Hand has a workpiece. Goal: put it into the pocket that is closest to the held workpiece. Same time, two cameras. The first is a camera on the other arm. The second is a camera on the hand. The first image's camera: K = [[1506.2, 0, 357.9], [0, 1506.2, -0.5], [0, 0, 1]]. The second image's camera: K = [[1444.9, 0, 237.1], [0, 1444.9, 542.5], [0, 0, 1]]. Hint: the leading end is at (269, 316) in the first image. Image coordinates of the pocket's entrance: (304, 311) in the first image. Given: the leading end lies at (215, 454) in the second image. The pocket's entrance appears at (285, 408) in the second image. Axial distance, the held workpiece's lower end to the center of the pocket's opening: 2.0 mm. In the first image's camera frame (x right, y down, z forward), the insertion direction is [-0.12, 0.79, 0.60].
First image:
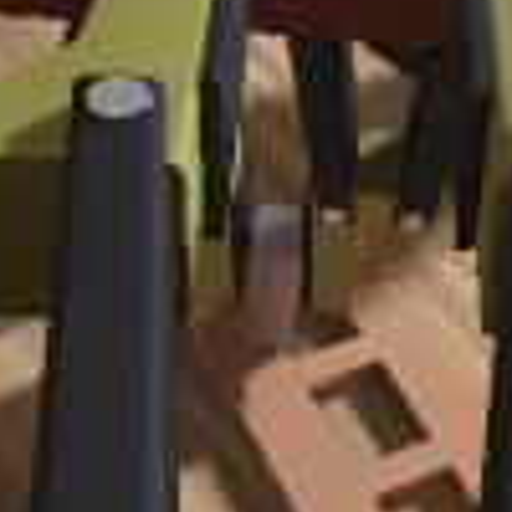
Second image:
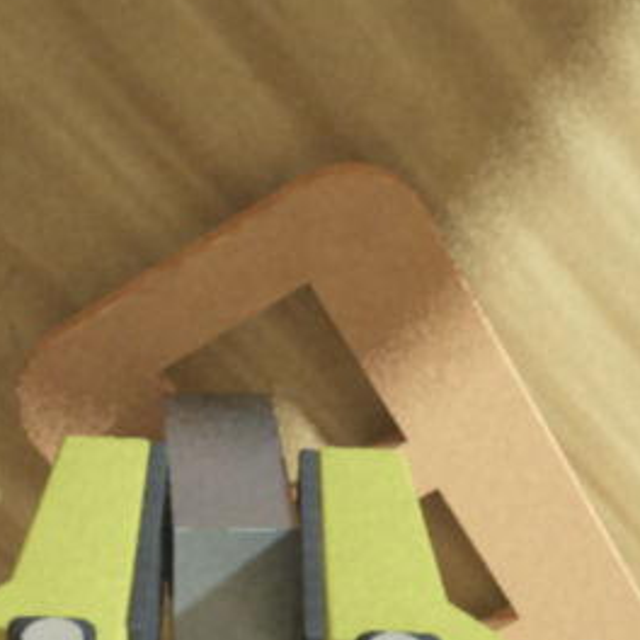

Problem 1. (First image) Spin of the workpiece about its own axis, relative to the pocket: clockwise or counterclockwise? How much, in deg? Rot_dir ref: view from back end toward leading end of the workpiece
Clockwise, 33°
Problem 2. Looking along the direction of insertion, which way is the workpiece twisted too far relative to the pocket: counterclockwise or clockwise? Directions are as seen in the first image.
clockwise
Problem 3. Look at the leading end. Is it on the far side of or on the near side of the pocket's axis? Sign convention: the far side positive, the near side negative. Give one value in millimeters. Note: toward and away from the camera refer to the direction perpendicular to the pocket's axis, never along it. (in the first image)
-4.4
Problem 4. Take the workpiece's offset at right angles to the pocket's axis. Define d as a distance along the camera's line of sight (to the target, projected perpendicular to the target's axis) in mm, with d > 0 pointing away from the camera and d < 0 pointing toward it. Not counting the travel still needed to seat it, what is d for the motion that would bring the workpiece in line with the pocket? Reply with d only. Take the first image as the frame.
4.4
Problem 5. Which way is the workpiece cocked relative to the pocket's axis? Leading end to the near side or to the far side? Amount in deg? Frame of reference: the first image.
0°
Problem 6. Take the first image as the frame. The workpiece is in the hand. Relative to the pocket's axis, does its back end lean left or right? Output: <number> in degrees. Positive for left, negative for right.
0
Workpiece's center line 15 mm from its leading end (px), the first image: (275, 268)
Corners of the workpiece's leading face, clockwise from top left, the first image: (248, 286), (298, 294), (291, 346), (238, 338)
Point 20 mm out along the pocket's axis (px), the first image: (314, 248)
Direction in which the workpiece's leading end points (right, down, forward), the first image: [-0.12, 0.79, 0.60]
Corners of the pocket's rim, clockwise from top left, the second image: (155, 373), (308, 282), (409, 441), (263, 522)
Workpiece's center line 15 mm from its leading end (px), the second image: (225, 531)
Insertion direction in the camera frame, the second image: [-0.08, -0.55, 0.83]
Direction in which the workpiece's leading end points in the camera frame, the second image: [-0.08, -0.55, 0.83]
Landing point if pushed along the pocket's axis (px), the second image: (213, 445)
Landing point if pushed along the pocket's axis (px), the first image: (268, 322)
